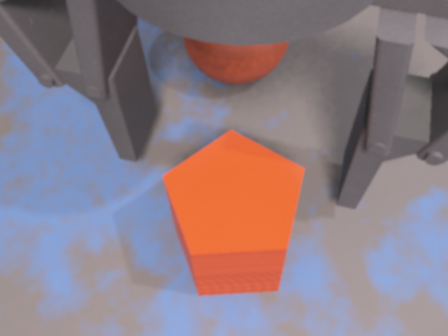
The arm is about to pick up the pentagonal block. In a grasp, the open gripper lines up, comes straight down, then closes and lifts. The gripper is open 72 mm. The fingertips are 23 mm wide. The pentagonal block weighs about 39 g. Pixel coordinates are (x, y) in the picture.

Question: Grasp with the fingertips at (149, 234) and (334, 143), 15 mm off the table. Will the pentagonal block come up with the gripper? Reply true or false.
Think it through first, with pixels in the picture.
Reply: Way in: clear.
The fingers overlap it by 22 mm from their tips.
Width at the pads: 38 mm
Once gripped, the pads press on it about 20° from head-on.
Weight: about 39 g
Center of mass: (235, 219), 11 mm horizontally from the middle of where it's gripped
The pads can hold that.
Answer: true
